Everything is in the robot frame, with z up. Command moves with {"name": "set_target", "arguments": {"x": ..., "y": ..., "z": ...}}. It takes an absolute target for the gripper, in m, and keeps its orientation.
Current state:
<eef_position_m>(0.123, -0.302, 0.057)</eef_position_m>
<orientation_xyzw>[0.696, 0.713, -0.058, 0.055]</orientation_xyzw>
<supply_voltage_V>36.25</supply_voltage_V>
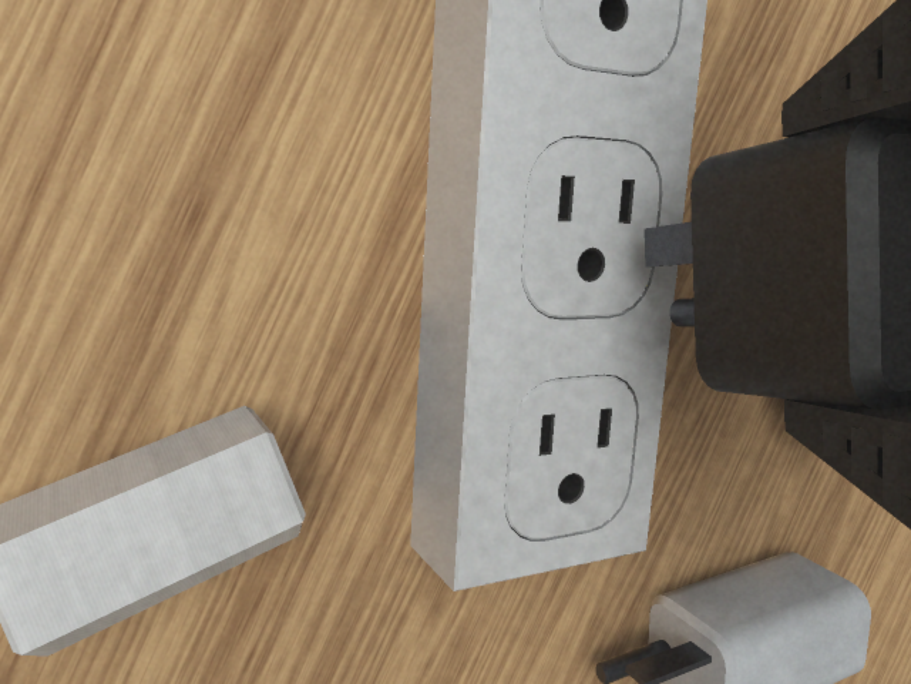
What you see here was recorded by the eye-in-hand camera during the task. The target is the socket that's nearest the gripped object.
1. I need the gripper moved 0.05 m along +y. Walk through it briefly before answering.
Now at (0.123, -0.302, 0.057)
Move by (0.000, 0.050, 0.000)
x: 0.123 + 0.000 = 0.123
y: -0.302 + 0.050 = -0.252
z: 0.057 + 0.000 = 0.057
Answer: {"name": "set_target", "arguments": {"x": 0.123, "y": -0.252, "z": 0.057}}
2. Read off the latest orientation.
[0.696, 0.713, -0.058, 0.055]
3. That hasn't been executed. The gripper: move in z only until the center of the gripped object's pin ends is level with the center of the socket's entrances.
{"name": "set_target", "arguments": {"x": 0.123, "y": -0.302, "z": 0.047}}
